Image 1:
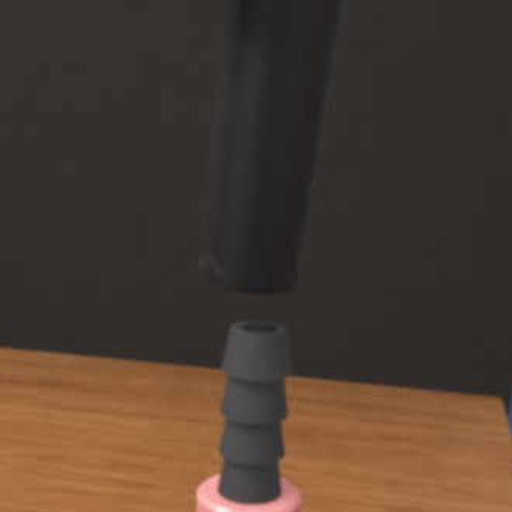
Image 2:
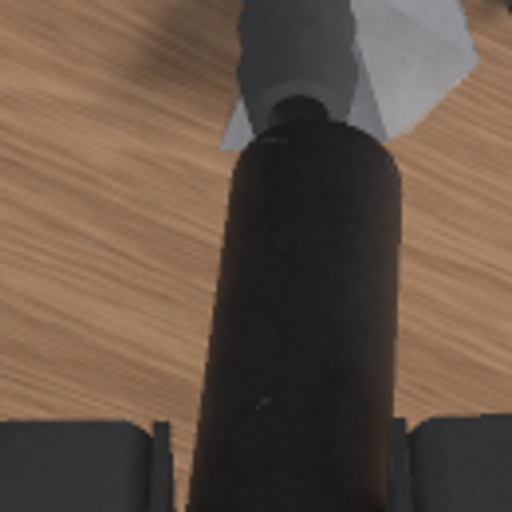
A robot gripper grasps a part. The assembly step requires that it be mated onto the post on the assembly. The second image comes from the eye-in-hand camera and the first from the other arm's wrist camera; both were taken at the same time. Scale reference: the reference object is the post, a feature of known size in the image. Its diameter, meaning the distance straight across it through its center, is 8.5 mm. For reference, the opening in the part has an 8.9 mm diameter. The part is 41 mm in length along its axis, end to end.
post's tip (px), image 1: [258, 328]
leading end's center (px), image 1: [247, 280]
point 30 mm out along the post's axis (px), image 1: [276, 22]
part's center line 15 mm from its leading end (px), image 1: [267, 135]
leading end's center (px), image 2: [316, 186]
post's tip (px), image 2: [298, 120]
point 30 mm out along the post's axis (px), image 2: [305, 441]
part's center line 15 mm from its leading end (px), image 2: [303, 333]
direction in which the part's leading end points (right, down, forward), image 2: [0.07, -0.71, 0.70]
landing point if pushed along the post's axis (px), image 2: [315, 138]
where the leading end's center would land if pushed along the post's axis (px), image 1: [245, 325]

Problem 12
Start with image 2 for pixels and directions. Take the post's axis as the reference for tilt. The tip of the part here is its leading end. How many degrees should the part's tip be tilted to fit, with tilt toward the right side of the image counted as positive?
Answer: -4°

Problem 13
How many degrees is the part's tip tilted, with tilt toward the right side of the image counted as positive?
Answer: 4°

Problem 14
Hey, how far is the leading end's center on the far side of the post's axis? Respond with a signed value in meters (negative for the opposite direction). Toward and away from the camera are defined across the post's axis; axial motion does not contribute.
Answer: +0.002

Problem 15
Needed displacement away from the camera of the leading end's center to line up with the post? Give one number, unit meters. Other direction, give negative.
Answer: -0.002

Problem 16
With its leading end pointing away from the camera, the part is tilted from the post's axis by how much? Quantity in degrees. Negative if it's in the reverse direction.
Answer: +3
